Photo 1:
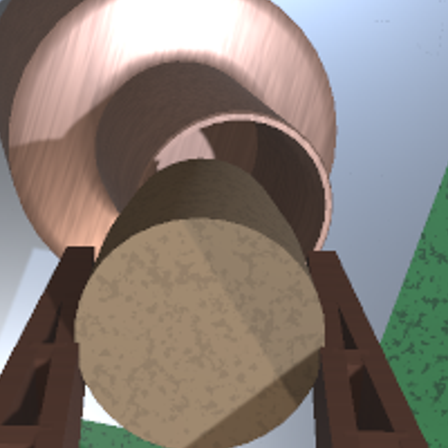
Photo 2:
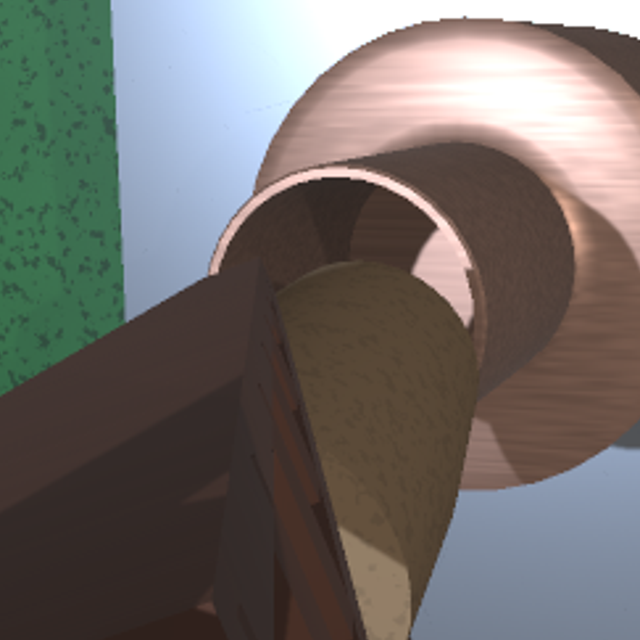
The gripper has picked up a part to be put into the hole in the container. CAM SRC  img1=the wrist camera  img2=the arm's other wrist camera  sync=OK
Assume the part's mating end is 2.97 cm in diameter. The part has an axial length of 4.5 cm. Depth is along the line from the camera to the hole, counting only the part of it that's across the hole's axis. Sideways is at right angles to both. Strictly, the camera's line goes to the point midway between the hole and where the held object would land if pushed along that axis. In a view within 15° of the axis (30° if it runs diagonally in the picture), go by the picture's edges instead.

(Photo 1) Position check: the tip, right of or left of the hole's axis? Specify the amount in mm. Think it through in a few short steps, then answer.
Tip at (201, 234), hole at (235, 213)
Gap along the axis ≈ 2.7 mm
Pushed straight in, it lands at (198, 229)
Its miss has a component of 37.0 px left
Scale that way ≈ 6.12 px/mm
Offset = 37.0 / 6.12 = 6.0 mm
Answer: Left, 6.0 mm
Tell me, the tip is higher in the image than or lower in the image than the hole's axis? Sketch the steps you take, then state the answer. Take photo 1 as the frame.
Tip at (201, 234), hole at (235, 213)
Gap along the axis ≈ 2.7 mm
Pushed straight in, it lands at (198, 229)
Its miss has a component of 13.6 px down in the image
Scale that way ≈ 6.02 px/mm
Offset = 13.6 / 6.02 = 2.3 mm
Answer: Lower
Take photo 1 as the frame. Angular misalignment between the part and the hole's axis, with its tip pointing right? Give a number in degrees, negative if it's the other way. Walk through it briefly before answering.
Tip at (201, 234)
30 mm back along its center line: (200, 297)
If it were straight, that would be at (246, 297)
The difference has a component of 45.0 px left
At about 7.15 px/mm, that's 45.0 / 7.15 = 6.3 mm
Its back end leans asin(6.3 / 30) = 12° that way, so its tip points right
Answer: 12
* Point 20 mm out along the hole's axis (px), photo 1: (266, 250)
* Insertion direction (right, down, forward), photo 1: [-0.22, -0.36, 0.91]
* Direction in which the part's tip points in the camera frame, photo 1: [-0.01, -0.36, 0.93]
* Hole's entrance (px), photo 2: (339, 318)
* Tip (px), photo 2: (367, 370)
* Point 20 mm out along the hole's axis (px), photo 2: (269, 349)
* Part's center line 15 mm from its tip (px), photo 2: (328, 427)
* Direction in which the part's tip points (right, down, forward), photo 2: [0.27, -0.44, 0.85]
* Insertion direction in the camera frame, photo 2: [0.34, -0.25, 0.91]
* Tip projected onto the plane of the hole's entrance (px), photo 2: (375, 365)
